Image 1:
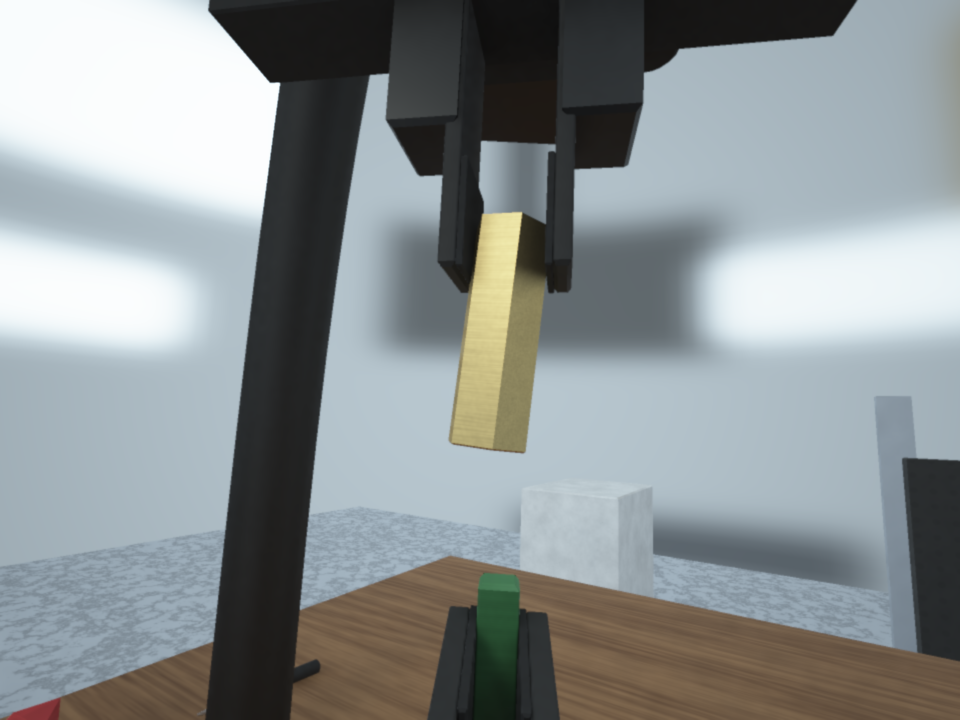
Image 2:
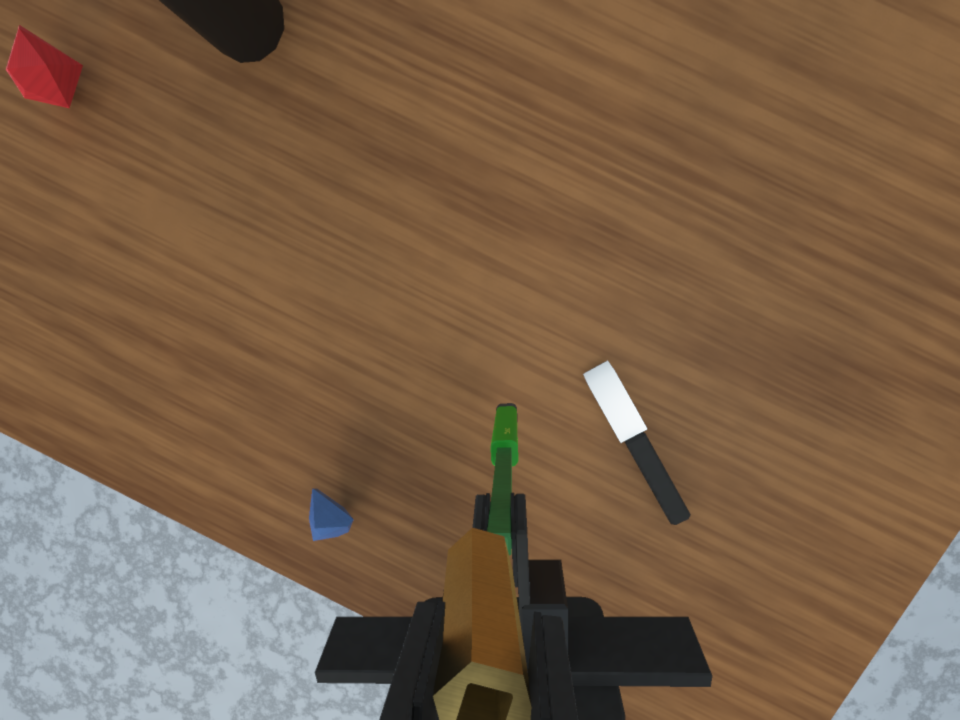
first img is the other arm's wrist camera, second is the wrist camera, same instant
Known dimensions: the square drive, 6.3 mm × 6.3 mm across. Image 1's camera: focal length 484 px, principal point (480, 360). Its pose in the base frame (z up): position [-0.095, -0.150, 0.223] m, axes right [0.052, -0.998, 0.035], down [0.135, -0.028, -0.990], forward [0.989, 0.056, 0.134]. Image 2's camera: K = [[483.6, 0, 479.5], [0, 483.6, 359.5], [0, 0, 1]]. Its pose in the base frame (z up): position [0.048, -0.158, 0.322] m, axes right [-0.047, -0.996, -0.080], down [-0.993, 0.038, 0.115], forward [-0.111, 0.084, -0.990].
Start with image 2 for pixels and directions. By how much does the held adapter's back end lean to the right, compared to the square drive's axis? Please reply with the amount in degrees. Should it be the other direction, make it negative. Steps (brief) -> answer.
Leading end at (480, 557)
30 mm back along its center line: (482, 652)
If it were straight, that would be at (467, 653)
The difference has a component of 15.1 px to the right
At about 6.14 px/mm, that's 15.1 / 6.14 = 2.5 mm
Its back end leans asin(2.5 / 30) = 5° that way, so its leading end points to the left
Final answer: 5

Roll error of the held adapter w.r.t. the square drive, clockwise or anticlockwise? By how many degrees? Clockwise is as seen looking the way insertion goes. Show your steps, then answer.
Across its leading end, its midline runs from (450, 549) to (509, 565)
Matched to the square drive, that would run from (448, 559) to (511, 556)
So it's rolled about 19° clockwise
Final answer: 19 degrees clockwise

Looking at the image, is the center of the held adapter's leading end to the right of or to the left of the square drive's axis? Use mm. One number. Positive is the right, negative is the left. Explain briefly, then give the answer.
Leading end at (480, 557), square drive at (499, 545)
Gap along the axis ≈ 19.7 mm
Pushed straight on, it lands at (485, 519)
Its miss has a component of 16.4 px to the left
Scale that way ≈ 3.77 px/mm
Offset = 16.4 / 3.77 = 4.4 mm
Final answer: -4.4

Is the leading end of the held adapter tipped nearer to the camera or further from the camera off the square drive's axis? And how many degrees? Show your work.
Leading end at (480, 557)
30 mm back along its center line: (482, 652)
If it were straight, that would be at (467, 653)
The difference has a component of 2.4 px nearer to the camera
At about 5.64 px/mm, that's 2.4 / 5.64 = 0.4 mm
Its back end leans asin(0.4 / 30) = 1° that way, so its leading end points further from the camera
Final answer: 1 degree further

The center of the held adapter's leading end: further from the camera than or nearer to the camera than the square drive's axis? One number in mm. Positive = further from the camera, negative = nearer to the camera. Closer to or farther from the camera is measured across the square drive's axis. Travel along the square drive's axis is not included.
-7.0

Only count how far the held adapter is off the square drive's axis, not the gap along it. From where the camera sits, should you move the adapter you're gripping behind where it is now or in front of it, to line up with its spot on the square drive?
Behind

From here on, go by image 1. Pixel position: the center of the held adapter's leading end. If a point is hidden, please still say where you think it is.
(485, 447)

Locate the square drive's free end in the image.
(499, 578)

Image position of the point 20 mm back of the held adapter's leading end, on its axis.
(499, 338)

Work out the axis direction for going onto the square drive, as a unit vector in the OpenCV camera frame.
[-0.05, 0.99, -0.13]

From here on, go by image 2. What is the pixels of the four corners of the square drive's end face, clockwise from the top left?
(488, 536), (508, 536), (509, 555), (489, 555)

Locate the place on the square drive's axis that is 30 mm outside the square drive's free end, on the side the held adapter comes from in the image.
(494, 618)

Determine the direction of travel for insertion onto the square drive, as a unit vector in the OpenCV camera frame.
[0.07, -0.11, 0.99]

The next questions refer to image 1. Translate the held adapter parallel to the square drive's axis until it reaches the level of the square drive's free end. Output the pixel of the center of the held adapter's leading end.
(480, 563)

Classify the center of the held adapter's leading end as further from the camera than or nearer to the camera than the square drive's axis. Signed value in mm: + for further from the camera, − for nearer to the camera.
7.6
